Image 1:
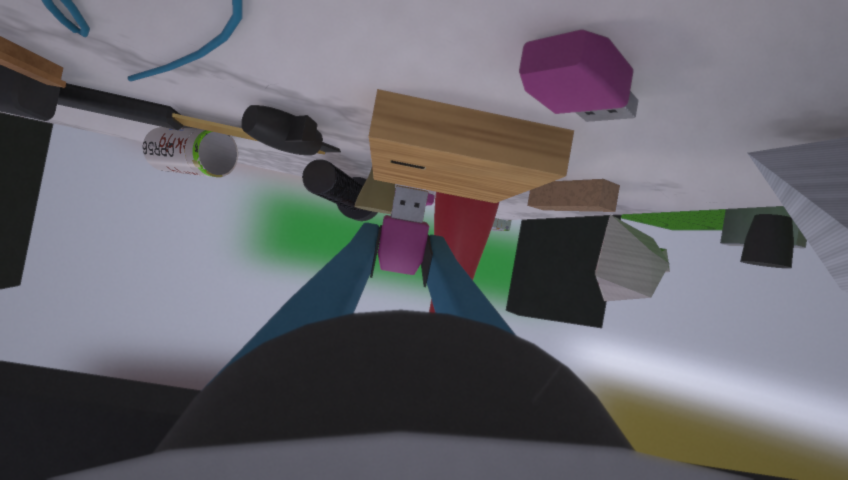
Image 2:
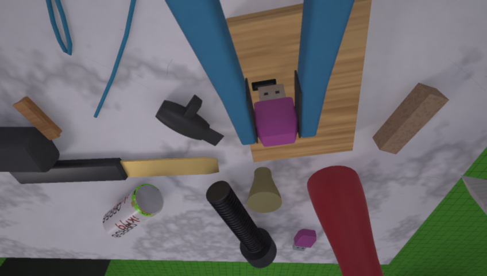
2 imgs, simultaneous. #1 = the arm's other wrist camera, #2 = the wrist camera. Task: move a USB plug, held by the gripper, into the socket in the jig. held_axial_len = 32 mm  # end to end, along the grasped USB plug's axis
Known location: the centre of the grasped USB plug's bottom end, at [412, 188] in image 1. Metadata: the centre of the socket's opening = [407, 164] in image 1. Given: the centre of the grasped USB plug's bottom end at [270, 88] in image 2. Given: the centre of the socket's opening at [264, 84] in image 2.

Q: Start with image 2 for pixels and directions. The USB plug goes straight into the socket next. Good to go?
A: Not yet. Swing the USB plug's back end 11.0° toward the viewer, pivoting on its tip. Shift the USB plug 3 mm to the left and 2 mm away from the viewer. Then push it straight in.
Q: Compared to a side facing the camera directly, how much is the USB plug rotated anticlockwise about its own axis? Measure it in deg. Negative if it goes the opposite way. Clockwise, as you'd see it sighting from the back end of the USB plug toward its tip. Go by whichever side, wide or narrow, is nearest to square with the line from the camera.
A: -1.6
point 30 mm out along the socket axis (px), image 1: [393, 243]
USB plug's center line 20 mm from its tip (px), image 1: [402, 240]
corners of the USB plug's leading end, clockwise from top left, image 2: [257, 87], [283, 83], [283, 90], [259, 94]
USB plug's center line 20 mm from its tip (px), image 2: [275, 118]
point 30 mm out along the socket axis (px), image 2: [267, 119]
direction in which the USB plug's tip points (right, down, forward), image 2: [-0.03, -0.78, 0.63]
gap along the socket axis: 9 mm
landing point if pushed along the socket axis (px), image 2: [269, 80]
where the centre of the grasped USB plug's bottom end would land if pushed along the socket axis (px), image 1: [416, 165]
